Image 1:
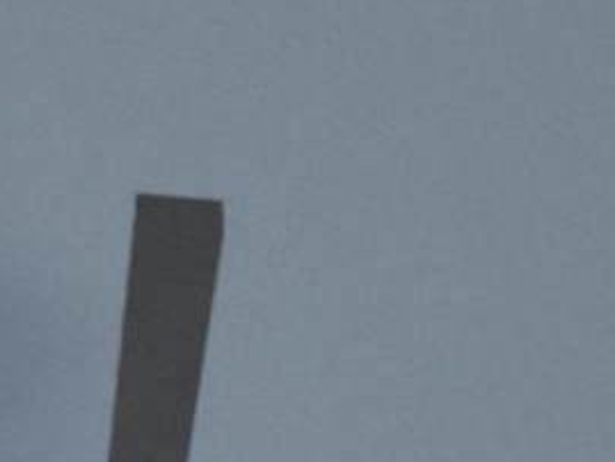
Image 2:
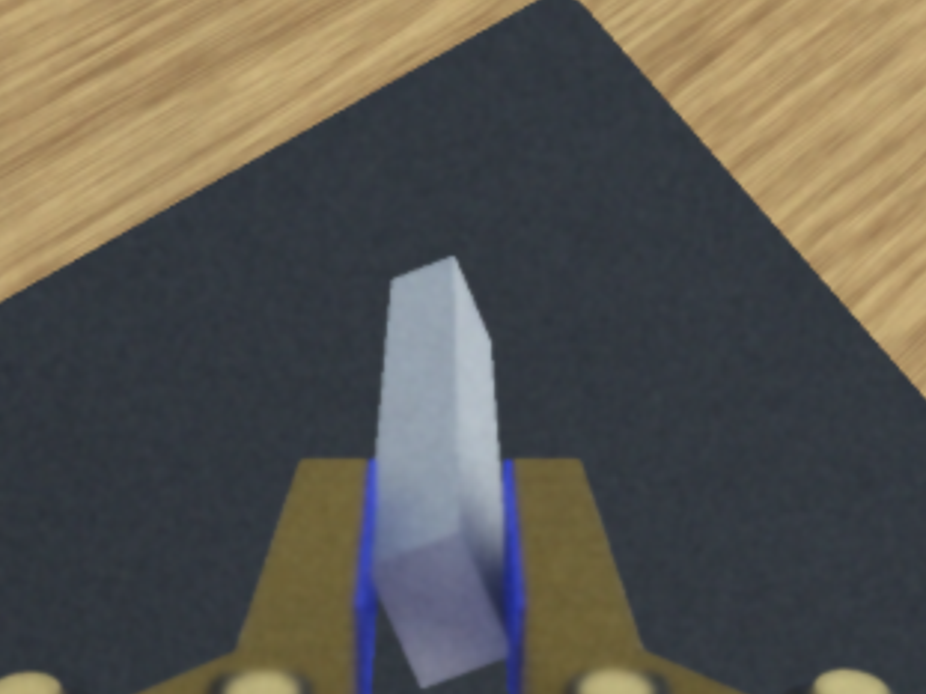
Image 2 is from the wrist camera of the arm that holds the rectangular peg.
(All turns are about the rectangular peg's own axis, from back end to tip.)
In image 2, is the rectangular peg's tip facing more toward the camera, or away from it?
Away
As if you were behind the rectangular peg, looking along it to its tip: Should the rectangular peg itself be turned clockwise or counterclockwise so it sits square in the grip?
Clockwise
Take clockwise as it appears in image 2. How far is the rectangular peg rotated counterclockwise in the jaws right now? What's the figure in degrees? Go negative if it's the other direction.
+22
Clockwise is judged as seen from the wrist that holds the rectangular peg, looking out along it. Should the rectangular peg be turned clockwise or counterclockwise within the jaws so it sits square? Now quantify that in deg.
22 deg clockwise
